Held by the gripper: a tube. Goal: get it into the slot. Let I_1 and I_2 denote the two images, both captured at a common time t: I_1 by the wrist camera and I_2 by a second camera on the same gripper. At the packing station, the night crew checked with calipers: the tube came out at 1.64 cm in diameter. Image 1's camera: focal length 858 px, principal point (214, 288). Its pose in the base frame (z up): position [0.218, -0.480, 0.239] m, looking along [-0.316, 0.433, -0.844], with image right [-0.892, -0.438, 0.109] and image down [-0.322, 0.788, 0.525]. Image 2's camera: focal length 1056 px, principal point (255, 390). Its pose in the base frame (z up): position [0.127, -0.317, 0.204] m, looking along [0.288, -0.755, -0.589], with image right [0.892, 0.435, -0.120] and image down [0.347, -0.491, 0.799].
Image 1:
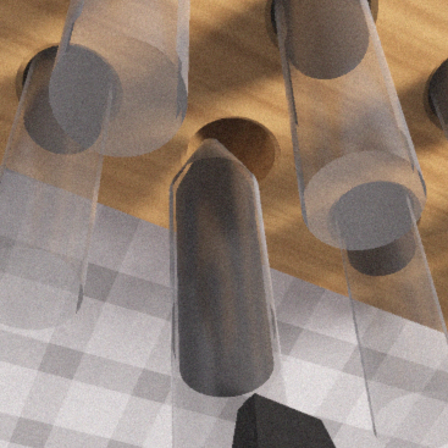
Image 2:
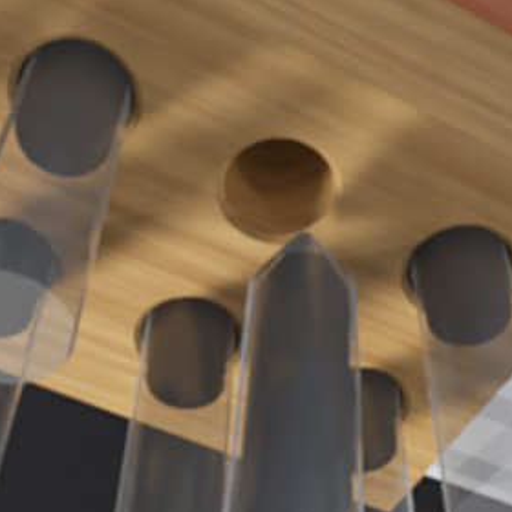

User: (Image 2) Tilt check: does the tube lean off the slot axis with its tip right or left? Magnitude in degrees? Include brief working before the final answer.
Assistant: Tip at (304, 242)
50 mm back along its center line: (295, 464)
If it were straight, that would be at (310, 470)
The difference has a component of 14.2 px left
At about 8.04 px/mm, that's 14.2 / 8.04 = 1.8 mm
Its rear end leans asin(1.8 / 50) = 2° that way, so its tip points right
So: 2° right
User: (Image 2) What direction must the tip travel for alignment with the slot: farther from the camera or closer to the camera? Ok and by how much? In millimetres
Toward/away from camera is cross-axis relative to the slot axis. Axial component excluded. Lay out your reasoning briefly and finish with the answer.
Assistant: Image 2: tip at (304, 242), slot at (279, 191)
Image 1: tip at (210, 147), slot at (231, 158)
Let g be the gap along the axis, d the offset away from image 2's camera, and s the offset to the right in image 2
s ≈ 4.0 mm
In image 2 it looks 7.9 mm out along the axis: 0.52 g + 0.85 d - 0.02 s = 7.9
In image 1 it looks -2.4 mm out along the axis: 0.57 g - 0.82 d - 0.02 s = -2.4
Solving: g = 5.0 mm, d = 6.3 mm
So: 6.3 mm closer
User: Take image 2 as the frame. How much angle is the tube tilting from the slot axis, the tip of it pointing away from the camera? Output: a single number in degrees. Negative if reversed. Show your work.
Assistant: If it were straight, the tube would be seen about 34° from end-on
It's seen about 33° from end-on
Its rear end leans 34 - 33 = 1° closer to the camera, so its tip points farther from the camera
So: 1
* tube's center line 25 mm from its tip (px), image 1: (216, 231)
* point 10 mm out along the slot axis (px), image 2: (279, 226)
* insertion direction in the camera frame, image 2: [0.02, -0.67, 0.74]
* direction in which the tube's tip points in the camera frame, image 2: [0.06, -0.66, 0.75]
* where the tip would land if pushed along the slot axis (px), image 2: (304, 225)
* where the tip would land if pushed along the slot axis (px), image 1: (210, 132)
